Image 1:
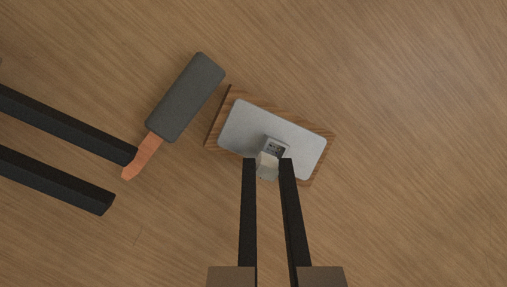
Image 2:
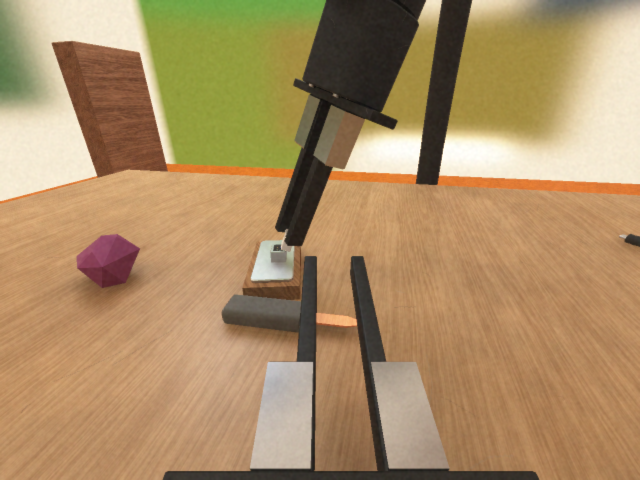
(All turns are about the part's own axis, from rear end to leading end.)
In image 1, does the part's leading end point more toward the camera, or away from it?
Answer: Away
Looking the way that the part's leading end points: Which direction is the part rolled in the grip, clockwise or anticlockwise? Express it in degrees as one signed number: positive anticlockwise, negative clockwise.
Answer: -26
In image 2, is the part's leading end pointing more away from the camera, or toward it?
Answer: Away
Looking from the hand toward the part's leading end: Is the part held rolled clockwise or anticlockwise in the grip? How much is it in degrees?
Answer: Clockwise, 26°
